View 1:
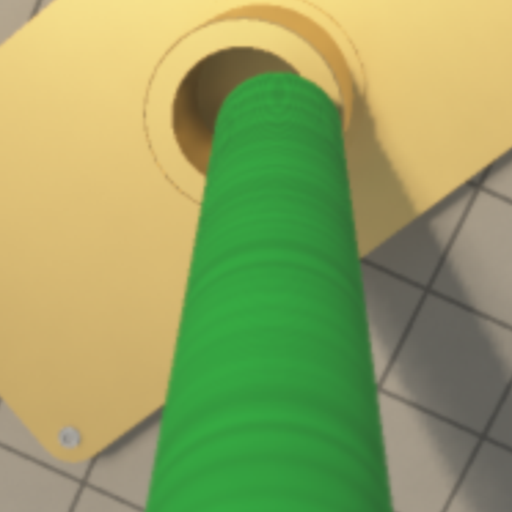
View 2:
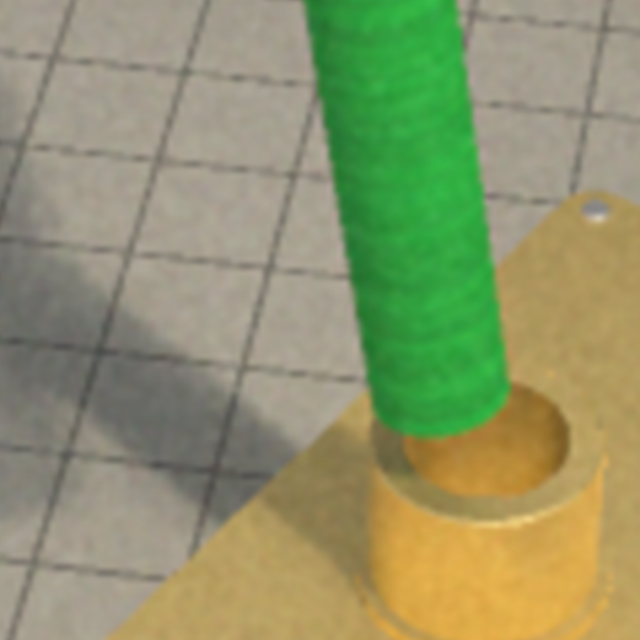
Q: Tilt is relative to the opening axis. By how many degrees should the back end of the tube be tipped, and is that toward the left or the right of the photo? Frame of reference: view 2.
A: 7.6°, toward the right.
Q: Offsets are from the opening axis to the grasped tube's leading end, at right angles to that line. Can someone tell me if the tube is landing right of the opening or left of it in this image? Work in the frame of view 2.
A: It's landing left of it.
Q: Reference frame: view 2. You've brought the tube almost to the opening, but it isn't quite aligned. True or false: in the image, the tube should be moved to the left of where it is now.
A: False
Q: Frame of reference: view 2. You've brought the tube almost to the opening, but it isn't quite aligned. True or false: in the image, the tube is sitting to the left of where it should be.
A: True
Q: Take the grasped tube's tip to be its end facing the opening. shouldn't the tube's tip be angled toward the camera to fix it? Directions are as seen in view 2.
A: no
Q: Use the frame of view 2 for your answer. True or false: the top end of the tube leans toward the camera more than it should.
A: False
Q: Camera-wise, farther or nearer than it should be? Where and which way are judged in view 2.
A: Nearer
